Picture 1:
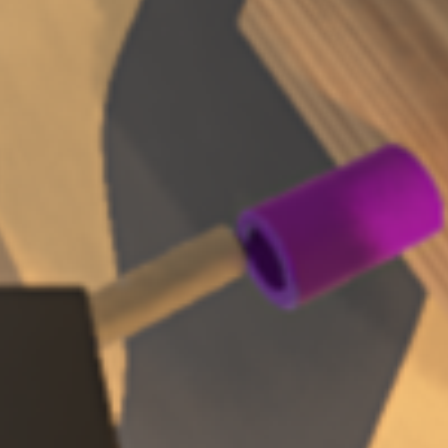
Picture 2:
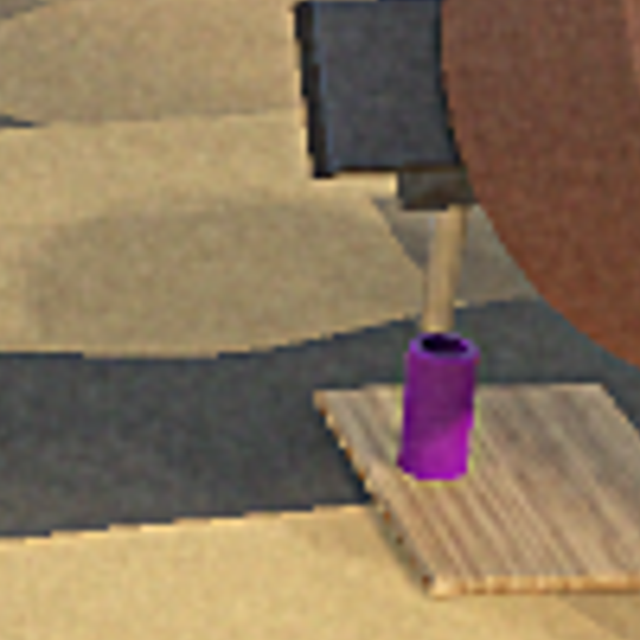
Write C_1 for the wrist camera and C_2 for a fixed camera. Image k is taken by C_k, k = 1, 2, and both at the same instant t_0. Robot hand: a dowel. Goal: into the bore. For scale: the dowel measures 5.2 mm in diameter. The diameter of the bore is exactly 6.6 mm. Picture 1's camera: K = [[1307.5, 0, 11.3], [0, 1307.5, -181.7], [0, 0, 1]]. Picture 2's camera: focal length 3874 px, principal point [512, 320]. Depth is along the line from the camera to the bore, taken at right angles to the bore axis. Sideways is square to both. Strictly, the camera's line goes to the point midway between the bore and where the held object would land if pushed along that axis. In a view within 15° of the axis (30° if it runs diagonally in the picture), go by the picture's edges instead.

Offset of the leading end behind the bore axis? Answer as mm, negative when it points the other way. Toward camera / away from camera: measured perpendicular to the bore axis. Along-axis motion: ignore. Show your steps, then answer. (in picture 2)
Picture 2: leading end at [434, 331], bore at [444, 346]
Picture 1: leading end at [237, 246], bore at [264, 261]
Let g be the gap along the axis, d the offset away from picture 2's camera, and s the offset to the right in picture 2
s ≈ -1.7 mm
In picture 2 it looks 2.0 mm out along the axis: 0.93 g + 0.36 d = 2.0
In picture 1 it looks -2.4 mm across the axis (down is positive): -1.0 d + 0.03 s = -2.4
Solving: g = 1.2 mm, d = 2.3 mm
Answer: 2.3
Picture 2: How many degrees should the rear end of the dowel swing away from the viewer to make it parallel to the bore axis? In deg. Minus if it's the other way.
2
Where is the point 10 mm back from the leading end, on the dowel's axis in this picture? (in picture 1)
[159, 287]
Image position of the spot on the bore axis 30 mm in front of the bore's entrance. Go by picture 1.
[2, 390]
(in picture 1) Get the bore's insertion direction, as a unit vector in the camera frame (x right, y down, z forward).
[0.89, -0.28, 0.36]
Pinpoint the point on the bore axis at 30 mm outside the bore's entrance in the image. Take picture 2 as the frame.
[463, 151]
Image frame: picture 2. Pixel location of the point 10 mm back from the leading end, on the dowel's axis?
[444, 268]
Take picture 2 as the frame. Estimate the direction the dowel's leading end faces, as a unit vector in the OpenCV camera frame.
[-0.15, 0.91, 0.38]
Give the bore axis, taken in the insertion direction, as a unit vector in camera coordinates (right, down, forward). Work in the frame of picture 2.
[-0.10, 0.93, 0.36]
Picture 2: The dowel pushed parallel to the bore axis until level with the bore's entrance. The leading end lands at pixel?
[433, 339]
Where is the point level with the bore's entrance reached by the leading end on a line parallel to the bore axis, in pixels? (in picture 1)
[247, 241]
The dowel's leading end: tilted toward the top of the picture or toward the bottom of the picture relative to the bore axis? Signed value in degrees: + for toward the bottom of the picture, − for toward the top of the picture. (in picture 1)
-2
